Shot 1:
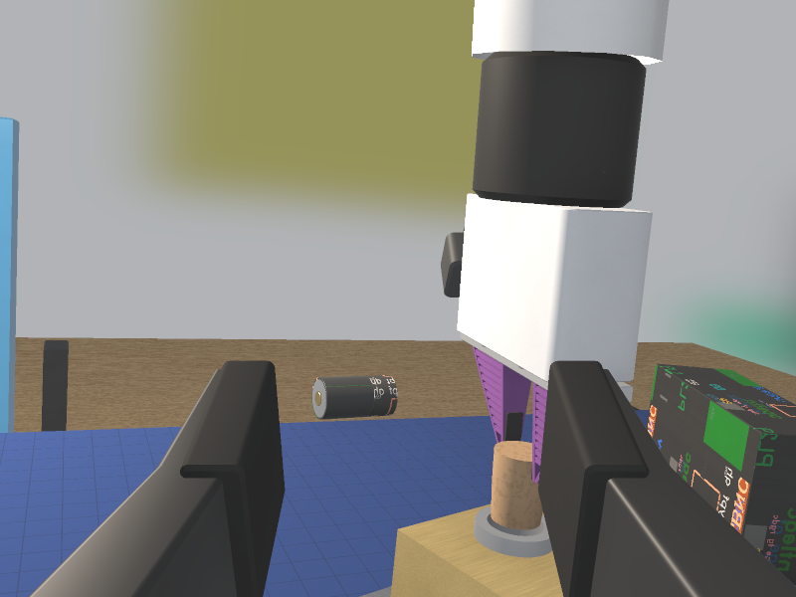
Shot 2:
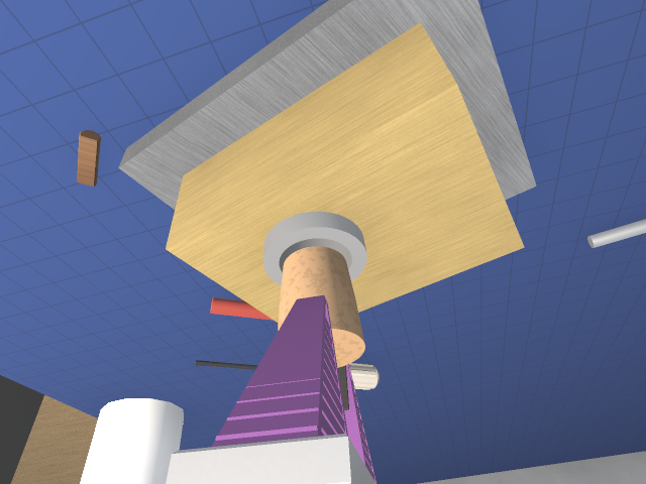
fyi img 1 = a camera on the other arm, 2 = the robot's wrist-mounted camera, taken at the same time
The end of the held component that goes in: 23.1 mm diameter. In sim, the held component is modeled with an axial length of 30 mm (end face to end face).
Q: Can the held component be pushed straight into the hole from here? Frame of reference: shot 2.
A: Yes. It's lined up and straight, so slide it straight in.
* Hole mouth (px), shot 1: (515, 522)
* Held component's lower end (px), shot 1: (515, 518)
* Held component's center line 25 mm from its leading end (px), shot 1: (522, 461)
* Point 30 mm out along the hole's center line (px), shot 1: (524, 454)
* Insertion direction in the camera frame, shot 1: [-0.10, 0.98, 0.16]
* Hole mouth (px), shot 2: (315, 262)
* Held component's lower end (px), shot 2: (315, 267)
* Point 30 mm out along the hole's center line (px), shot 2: (322, 346)
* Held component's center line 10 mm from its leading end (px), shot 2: (316, 292)
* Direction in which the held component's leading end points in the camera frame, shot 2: [-0.07, -0.74, 0.67]
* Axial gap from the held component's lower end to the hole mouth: 1.8 mm
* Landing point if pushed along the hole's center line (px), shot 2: (314, 263)
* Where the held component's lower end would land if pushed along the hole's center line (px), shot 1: (515, 522)
